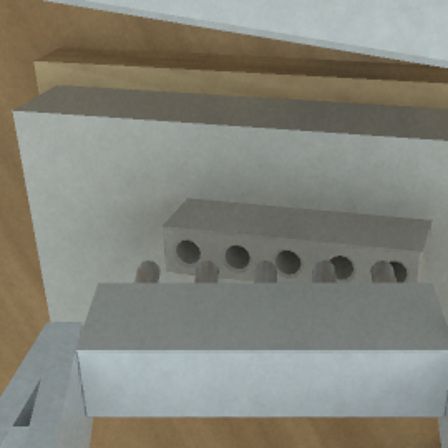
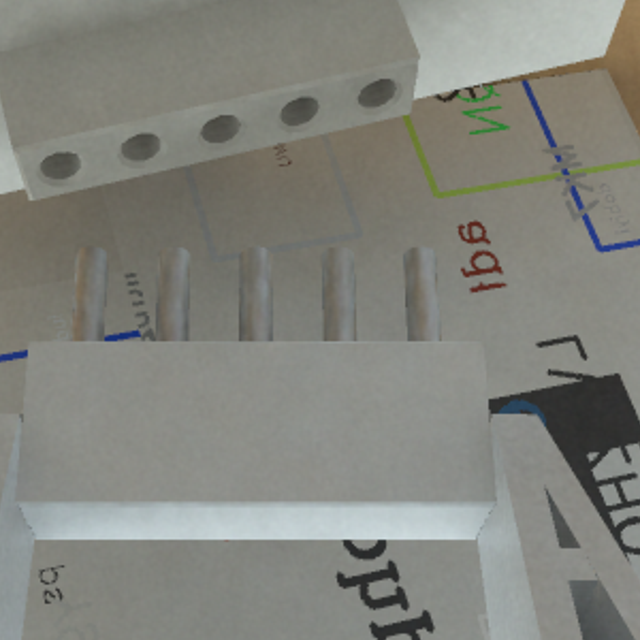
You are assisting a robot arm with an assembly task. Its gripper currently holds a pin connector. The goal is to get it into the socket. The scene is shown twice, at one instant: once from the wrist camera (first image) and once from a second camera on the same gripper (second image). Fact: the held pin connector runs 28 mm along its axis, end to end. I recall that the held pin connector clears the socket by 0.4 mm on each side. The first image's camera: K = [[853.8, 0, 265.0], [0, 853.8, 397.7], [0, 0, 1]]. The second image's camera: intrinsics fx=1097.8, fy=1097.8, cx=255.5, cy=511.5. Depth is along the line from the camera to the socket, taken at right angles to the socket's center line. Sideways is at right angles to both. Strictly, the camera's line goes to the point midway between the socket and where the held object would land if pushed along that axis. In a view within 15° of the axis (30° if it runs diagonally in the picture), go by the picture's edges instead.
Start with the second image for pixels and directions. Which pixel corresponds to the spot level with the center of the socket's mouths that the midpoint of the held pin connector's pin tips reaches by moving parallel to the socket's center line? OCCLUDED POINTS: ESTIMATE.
(226, 161)
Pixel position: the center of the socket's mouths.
(222, 133)
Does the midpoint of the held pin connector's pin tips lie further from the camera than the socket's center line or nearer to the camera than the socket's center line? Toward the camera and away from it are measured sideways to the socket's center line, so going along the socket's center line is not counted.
Further
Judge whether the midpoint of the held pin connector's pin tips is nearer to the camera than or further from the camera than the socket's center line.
Further
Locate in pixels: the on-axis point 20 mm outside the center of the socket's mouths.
(276, 304)
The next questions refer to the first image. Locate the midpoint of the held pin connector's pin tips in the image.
(265, 270)
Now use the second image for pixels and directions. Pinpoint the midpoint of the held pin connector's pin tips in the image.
(256, 255)
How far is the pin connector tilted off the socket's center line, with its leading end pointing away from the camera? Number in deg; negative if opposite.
2.9
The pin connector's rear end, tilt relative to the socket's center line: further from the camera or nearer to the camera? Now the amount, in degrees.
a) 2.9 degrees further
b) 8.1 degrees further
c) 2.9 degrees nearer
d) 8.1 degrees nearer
c
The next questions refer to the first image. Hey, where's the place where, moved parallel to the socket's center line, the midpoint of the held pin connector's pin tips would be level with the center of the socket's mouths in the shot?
(285, 236)
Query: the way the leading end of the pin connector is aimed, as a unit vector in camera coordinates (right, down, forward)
[0.00, -0.57, 0.82]
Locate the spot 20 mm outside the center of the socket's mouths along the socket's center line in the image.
(251, 328)
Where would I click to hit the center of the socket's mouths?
(287, 263)
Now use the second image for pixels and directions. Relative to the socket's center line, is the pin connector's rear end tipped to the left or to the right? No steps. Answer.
Left
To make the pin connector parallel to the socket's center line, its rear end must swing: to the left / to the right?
Right
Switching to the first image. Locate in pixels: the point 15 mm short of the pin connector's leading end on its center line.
(265, 326)
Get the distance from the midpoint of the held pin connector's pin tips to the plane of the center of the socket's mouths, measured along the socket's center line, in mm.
12 mm
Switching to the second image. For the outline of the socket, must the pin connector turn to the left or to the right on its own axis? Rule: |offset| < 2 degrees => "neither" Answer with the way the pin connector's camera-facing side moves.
neither
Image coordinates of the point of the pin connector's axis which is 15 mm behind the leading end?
(256, 392)
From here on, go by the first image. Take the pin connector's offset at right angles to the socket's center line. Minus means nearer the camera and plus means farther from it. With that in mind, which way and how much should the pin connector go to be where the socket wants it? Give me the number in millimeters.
+4 mm
